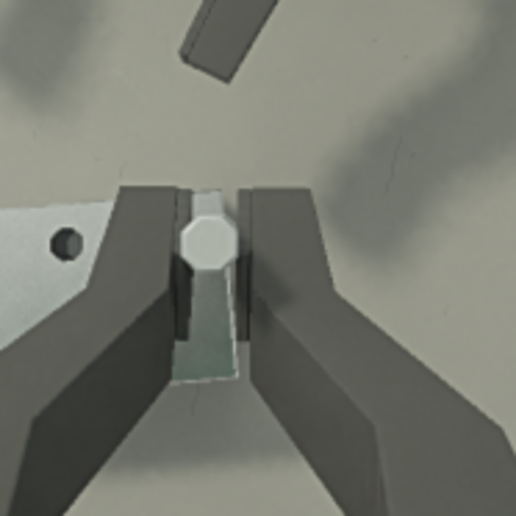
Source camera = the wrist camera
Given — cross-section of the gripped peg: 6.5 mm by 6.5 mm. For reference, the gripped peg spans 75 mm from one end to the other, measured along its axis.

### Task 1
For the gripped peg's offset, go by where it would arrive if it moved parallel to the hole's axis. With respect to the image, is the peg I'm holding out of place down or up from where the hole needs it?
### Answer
up

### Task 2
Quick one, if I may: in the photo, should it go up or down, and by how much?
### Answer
Down, 2 mm

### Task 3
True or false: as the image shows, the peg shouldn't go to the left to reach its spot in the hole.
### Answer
False

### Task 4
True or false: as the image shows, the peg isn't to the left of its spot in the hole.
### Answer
True

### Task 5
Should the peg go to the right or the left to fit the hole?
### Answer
It should go to the left.

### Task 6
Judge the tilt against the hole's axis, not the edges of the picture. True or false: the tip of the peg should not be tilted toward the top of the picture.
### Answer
True

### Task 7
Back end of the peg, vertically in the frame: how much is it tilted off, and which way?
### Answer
3°, down
